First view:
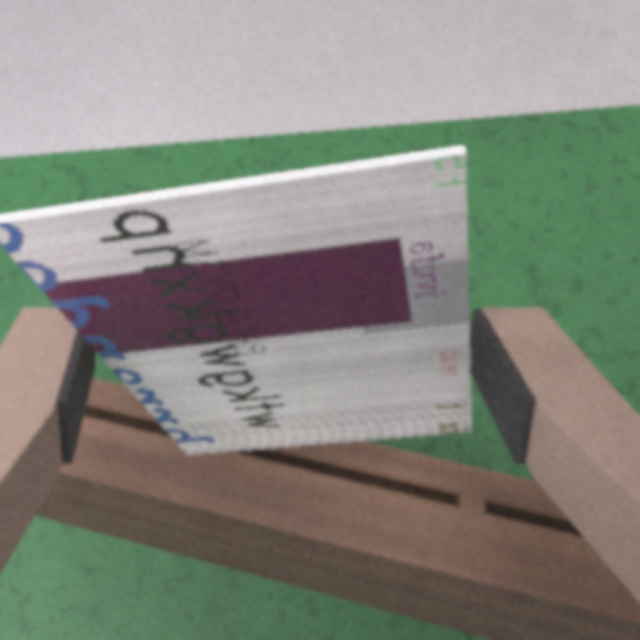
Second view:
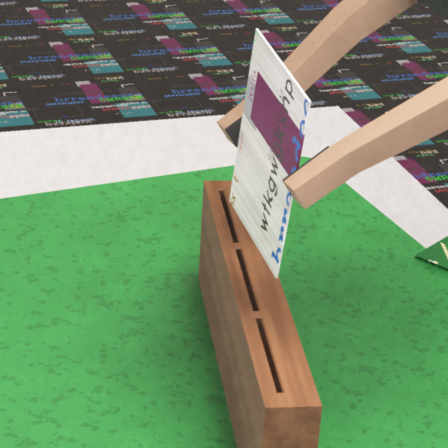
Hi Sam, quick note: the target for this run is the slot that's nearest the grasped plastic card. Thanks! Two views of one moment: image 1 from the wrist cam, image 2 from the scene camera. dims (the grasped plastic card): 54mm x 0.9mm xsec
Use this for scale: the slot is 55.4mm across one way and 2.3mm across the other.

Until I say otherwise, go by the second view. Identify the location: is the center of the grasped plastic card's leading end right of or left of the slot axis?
right
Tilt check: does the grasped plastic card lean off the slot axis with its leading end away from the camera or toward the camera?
away
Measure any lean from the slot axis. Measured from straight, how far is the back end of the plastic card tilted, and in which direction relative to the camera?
11°, toward the camera
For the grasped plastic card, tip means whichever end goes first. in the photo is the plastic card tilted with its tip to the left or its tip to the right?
left
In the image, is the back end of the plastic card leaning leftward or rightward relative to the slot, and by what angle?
Rightward, 4°
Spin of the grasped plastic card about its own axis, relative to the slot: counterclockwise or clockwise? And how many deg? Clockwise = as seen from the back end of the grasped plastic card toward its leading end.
14° counterclockwise
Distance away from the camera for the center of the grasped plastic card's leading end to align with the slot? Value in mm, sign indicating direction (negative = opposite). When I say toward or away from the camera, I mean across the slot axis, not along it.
0
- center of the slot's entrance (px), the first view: [323, 466]
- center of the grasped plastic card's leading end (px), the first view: [324, 441]
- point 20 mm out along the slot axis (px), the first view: [328, 435]
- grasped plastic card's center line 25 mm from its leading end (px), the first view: [302, 393]
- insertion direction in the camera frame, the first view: [0.05, 0.61, 0.79]
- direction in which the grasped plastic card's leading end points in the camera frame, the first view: [0.25, 0.60, 0.76]
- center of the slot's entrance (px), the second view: [246, 277]
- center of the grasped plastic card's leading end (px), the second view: [252, 238]
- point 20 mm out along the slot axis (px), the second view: [249, 236]
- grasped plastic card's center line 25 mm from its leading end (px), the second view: [260, 190]
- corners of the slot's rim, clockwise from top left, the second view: [235, 247], [240, 247], [258, 309], [253, 310]
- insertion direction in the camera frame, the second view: [-0.07, 0.89, 0.46]
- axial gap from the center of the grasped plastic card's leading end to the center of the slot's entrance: 19 mm
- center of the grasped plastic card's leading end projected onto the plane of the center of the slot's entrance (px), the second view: [249, 278]
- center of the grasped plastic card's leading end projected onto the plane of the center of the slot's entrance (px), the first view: [319, 471]
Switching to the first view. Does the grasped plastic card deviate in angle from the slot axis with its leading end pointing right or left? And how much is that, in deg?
11° right
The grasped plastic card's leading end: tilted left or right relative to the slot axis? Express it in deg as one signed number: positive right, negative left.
+11
